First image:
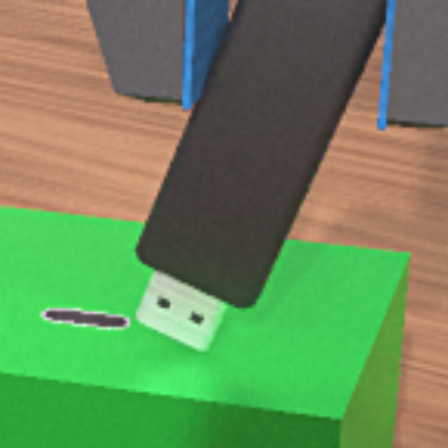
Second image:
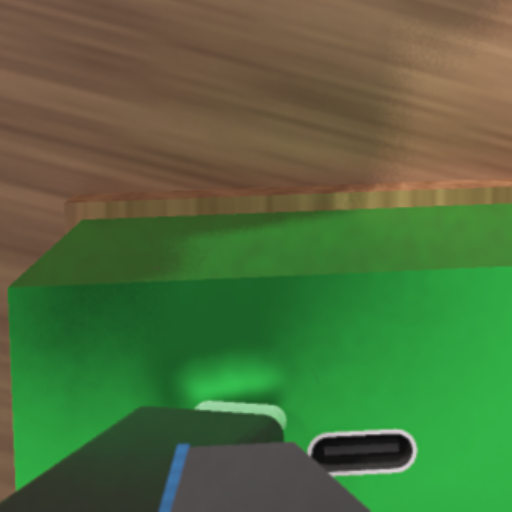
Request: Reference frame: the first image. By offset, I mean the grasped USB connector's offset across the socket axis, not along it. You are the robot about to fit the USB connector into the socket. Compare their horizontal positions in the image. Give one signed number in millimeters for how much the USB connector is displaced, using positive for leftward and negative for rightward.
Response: -9 mm
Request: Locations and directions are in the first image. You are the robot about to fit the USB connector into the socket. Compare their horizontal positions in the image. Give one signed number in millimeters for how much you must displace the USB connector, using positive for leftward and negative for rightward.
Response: +9 mm
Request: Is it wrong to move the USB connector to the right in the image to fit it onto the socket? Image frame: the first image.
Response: Yes
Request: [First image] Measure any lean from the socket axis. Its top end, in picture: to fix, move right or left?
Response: left
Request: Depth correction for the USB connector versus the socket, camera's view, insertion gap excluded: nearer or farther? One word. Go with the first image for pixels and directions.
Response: farther
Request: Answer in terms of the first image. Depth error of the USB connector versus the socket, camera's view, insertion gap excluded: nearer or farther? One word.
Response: nearer
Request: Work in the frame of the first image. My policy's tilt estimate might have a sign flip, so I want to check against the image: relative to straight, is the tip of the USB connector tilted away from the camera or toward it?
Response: The tip is tilted away from the camera.
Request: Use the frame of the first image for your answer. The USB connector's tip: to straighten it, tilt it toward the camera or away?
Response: Toward, by 6°.
